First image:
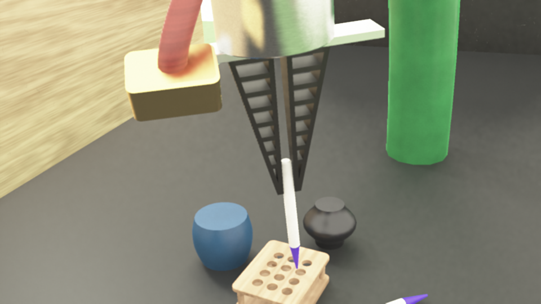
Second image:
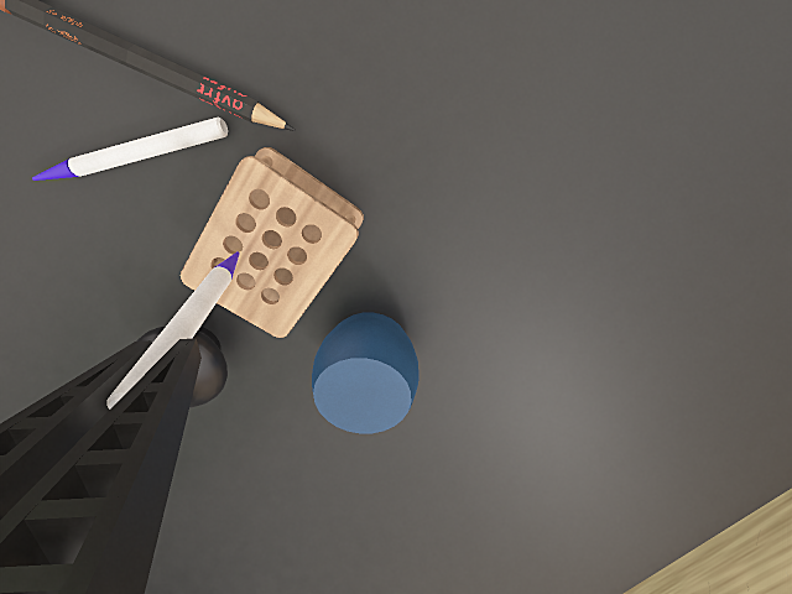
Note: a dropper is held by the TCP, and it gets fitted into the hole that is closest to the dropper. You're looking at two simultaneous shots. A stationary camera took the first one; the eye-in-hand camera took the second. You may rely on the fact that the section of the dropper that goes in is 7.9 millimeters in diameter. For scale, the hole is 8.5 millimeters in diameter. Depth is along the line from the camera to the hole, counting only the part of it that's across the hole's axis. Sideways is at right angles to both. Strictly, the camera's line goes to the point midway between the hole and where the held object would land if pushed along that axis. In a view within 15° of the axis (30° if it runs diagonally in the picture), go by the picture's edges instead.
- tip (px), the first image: x=297, y=268
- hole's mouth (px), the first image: x=300, y=272
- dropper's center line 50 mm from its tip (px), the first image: x=291, y=213
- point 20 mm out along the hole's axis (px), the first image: x=300, y=250
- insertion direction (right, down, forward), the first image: [0.04, 0.90, 0.43]
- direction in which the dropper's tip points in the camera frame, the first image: [0.11, 0.90, 0.43]
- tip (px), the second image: x=237, y=253
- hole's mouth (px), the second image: x=232, y=245
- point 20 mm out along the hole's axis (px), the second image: x=213, y=264
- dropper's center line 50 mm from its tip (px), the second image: x=193, y=313
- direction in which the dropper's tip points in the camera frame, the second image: [-0.03, -0.48, 0.88]
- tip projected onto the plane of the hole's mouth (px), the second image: x=239, y=252
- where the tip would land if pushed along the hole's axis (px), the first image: x=297, y=270
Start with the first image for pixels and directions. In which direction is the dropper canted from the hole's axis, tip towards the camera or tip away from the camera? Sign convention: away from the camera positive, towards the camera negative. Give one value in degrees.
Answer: 0
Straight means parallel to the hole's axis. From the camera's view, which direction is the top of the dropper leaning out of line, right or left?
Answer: Left
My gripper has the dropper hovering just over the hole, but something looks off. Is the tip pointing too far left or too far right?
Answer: Too far right.
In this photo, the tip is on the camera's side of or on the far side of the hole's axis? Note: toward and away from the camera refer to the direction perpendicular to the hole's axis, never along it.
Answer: far side
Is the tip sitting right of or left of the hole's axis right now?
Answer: left
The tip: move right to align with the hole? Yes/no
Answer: yes
